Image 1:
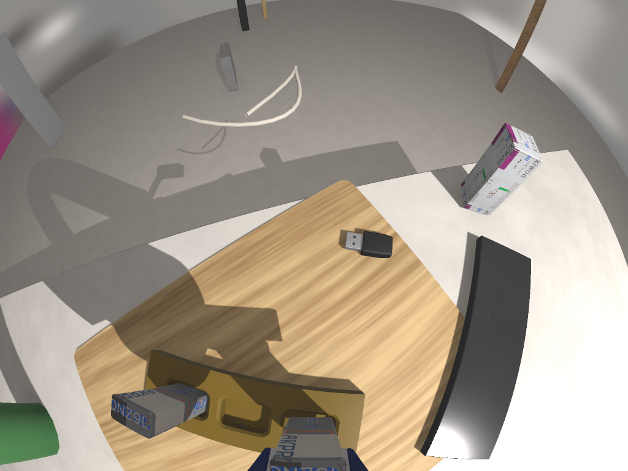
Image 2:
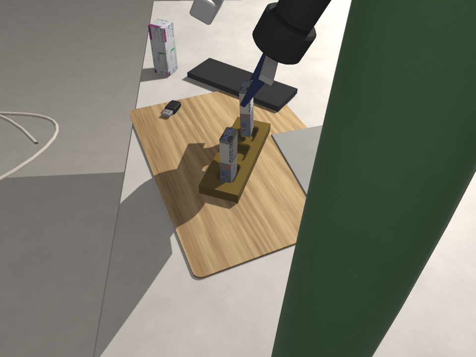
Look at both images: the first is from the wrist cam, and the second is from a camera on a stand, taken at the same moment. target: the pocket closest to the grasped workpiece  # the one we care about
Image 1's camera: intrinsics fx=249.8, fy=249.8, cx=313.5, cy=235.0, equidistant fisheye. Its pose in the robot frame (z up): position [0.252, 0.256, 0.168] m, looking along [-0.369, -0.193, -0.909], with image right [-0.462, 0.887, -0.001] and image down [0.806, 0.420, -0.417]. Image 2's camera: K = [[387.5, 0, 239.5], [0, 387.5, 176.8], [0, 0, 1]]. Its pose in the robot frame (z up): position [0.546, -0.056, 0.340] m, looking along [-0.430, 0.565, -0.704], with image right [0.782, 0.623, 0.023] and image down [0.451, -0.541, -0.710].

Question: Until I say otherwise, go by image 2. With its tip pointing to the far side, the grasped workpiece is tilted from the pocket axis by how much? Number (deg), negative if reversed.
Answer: -1

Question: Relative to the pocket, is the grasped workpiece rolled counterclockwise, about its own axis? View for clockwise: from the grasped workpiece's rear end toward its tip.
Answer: Yes

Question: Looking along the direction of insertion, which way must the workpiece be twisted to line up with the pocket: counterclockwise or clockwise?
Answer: clockwise

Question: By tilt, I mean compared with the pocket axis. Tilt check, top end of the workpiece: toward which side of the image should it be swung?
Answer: Right

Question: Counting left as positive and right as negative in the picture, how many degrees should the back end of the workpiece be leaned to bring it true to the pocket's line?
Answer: -3°

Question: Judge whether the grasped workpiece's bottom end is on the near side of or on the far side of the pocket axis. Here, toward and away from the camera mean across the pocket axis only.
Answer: Far side
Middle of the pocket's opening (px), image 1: (309, 428)
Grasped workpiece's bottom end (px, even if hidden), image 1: (310, 427)
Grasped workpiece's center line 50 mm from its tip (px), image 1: (308, 458)
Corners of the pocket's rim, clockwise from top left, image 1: (284, 410), (337, 416), (333, 444), (281, 438)
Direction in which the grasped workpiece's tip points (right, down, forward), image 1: [0.00, 0.47, 0.88]
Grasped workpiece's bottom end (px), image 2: (247, 131)
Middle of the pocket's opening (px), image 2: (248, 133)
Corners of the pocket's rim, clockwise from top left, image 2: (244, 124), (258, 127), (251, 141), (237, 138)
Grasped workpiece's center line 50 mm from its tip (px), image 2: (246, 99)
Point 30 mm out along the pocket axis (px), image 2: (249, 114)
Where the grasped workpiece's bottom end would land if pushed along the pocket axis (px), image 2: (247, 132)
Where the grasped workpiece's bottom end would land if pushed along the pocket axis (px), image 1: (310, 426)
